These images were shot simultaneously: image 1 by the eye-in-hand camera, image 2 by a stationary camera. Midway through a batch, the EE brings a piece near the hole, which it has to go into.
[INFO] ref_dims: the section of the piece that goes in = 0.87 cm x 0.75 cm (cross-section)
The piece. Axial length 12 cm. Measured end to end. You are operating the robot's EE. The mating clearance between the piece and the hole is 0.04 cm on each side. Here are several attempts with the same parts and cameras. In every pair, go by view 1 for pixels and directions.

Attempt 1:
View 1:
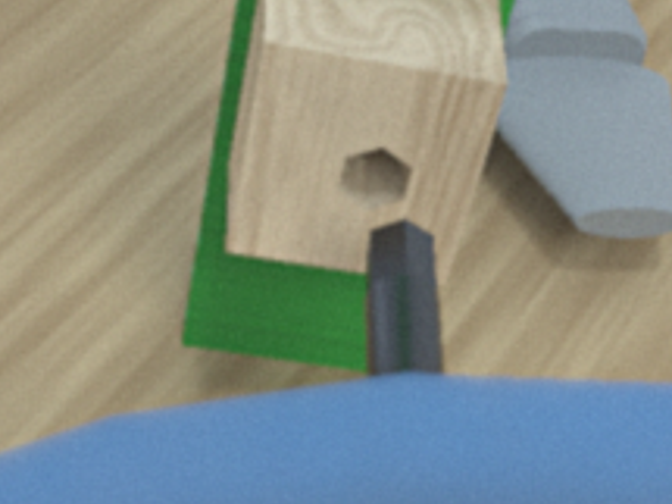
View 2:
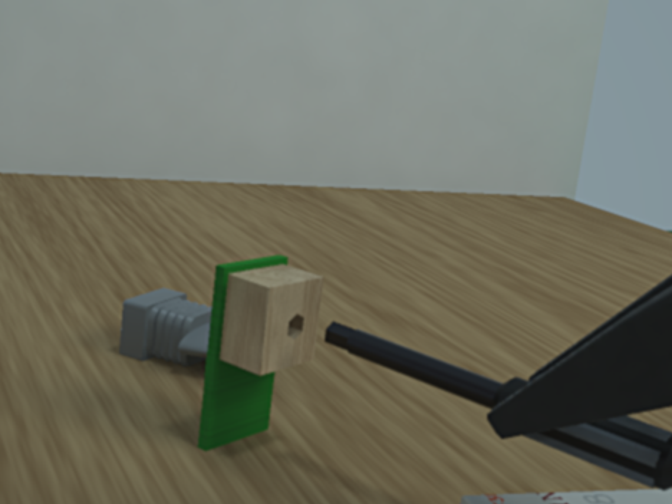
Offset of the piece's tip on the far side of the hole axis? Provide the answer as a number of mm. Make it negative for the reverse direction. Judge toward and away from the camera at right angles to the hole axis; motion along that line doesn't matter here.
-0.7
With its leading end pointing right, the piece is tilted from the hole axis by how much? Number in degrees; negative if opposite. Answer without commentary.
0
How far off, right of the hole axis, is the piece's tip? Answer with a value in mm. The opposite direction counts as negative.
2.6
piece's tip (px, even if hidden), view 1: (399, 243)

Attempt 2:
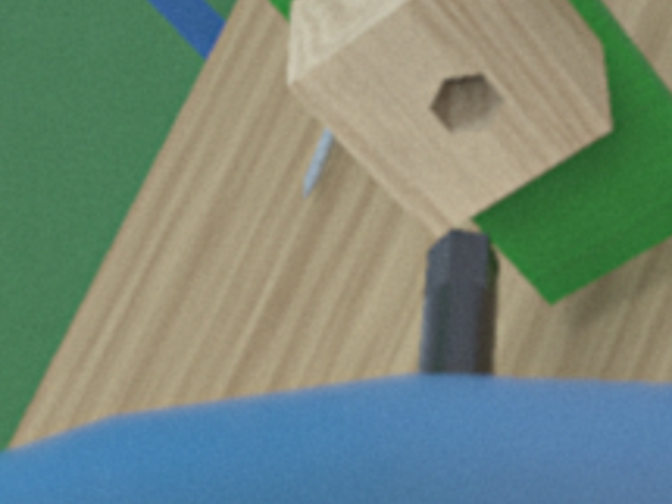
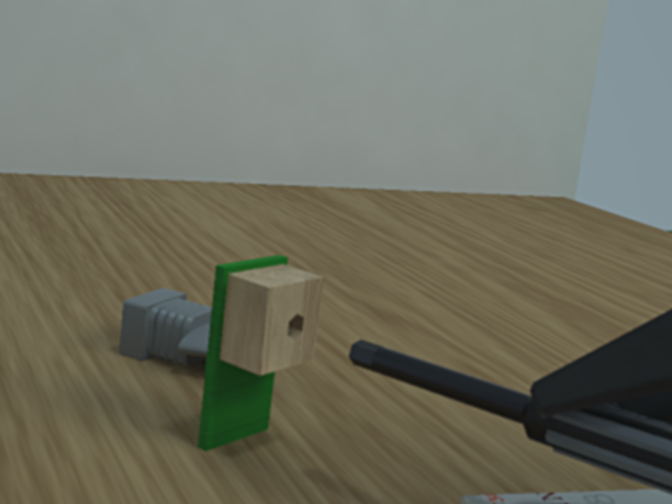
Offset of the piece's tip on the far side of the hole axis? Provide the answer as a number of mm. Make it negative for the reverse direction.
1.4
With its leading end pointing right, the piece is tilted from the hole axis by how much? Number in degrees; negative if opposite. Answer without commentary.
4
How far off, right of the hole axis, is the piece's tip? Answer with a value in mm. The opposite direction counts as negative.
-0.9
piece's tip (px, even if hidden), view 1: (464, 252)
